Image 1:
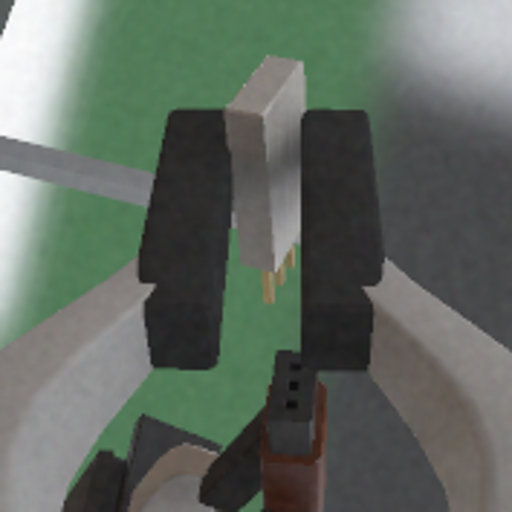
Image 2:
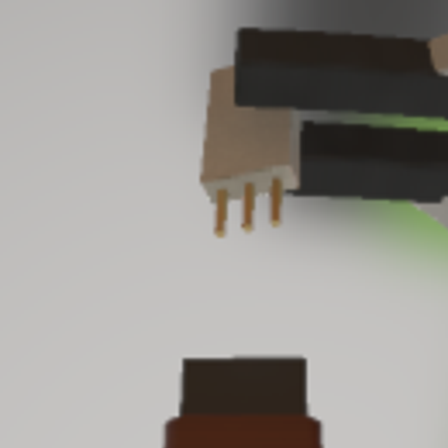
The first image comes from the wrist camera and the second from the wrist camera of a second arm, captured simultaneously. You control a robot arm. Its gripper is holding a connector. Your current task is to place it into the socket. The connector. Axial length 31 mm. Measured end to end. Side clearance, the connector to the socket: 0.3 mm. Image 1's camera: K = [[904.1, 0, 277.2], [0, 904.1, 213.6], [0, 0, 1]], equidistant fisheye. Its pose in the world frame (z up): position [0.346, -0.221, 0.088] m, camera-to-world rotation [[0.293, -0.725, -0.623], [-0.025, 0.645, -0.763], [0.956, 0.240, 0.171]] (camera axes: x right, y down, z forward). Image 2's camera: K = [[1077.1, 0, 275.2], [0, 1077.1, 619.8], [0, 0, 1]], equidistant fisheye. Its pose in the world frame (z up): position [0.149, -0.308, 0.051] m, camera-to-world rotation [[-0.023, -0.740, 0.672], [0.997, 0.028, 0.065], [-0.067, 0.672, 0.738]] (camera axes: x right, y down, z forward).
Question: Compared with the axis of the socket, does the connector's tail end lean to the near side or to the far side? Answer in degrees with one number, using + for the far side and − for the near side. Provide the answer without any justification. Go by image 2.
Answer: -1
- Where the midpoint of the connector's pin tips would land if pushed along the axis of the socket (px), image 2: x=244, y=367
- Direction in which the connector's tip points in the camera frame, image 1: [0.05, 0.75, 0.66]
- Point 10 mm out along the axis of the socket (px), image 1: x=291, y=339
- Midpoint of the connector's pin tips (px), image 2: x=247, y=229
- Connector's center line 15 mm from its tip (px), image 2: x=252, y=145
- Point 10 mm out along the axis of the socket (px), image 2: x=246, y=305
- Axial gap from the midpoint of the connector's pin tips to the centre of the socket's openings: 21.0 mm

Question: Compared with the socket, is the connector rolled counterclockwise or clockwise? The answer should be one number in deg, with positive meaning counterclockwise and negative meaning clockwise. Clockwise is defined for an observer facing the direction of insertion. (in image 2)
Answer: -17

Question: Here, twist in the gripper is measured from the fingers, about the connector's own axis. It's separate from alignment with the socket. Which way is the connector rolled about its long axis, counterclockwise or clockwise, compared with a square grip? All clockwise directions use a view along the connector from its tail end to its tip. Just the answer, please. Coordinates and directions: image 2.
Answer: Clockwise

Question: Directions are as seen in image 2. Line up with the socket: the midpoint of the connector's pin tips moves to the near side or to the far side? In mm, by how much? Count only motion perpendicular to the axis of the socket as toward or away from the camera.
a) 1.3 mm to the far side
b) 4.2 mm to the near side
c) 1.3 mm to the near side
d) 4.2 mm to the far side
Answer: a

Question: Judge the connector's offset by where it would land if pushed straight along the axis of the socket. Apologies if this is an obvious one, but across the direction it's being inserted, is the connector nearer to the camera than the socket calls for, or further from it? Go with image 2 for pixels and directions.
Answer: nearer
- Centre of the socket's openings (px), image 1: x=293, y=385
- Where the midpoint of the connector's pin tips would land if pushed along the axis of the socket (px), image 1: x=284, y=384
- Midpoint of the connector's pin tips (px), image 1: x=280, y=282
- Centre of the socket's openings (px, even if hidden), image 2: x=245, y=374
